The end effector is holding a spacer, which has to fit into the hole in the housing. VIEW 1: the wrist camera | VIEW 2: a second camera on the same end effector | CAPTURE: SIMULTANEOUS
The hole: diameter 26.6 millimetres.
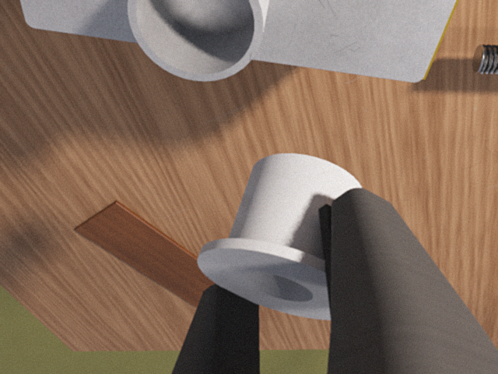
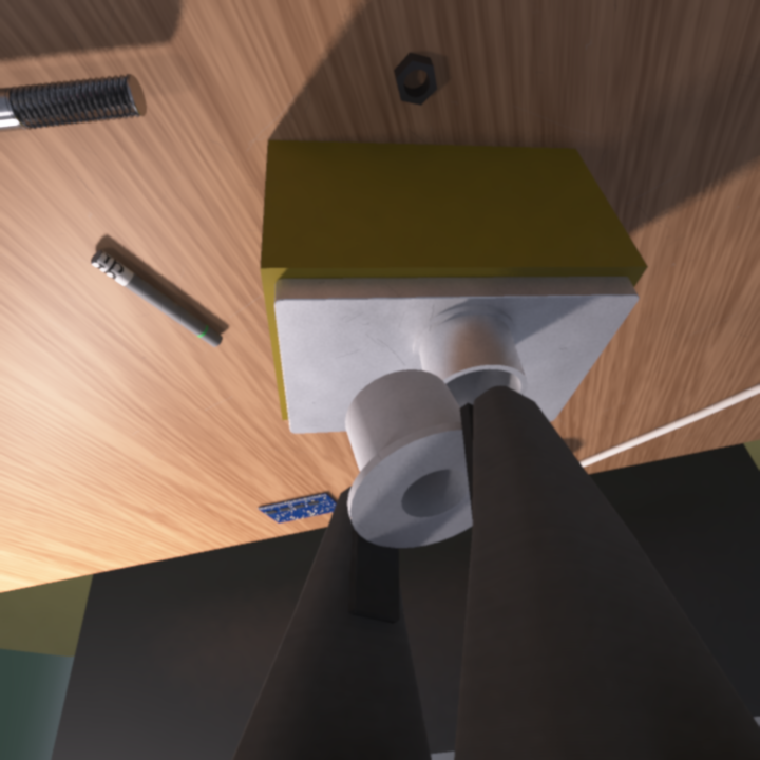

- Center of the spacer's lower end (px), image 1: x=306, y=187
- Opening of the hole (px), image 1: x=195, y=22
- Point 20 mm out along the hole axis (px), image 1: x=175, y=72
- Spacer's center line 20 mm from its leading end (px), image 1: x=283, y=267
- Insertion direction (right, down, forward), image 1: [0.13, -0.71, 0.70]
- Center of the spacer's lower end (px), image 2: x=399, y=413
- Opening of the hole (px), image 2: x=477, y=395
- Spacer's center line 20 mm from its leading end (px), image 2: x=428, y=477
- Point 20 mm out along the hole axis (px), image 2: x=492, y=453
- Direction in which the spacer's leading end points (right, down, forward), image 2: [-0.27, -0.61, 0.75]
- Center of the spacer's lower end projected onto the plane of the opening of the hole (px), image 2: x=389, y=345
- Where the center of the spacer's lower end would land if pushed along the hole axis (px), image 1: x=308, y=129

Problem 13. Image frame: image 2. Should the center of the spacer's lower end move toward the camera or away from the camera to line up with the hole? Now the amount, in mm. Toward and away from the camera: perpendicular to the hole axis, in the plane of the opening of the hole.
Away, 32.7 mm

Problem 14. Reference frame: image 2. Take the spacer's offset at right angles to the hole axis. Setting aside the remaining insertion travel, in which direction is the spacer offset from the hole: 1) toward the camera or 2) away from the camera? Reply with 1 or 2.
1

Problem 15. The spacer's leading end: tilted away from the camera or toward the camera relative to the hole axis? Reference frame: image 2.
Away

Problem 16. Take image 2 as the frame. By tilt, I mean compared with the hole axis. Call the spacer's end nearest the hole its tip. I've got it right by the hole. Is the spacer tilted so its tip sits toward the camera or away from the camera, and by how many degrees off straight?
Tip away from the camera, 12°

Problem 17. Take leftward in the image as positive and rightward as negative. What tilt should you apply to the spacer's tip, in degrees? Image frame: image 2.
-13°

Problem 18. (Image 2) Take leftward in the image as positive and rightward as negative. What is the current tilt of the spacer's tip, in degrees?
13°

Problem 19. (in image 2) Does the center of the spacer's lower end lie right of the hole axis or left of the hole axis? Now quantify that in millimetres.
Left, 21.5 mm

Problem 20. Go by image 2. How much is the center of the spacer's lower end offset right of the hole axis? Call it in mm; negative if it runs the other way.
-21.5

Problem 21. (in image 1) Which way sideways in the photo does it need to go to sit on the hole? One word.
left
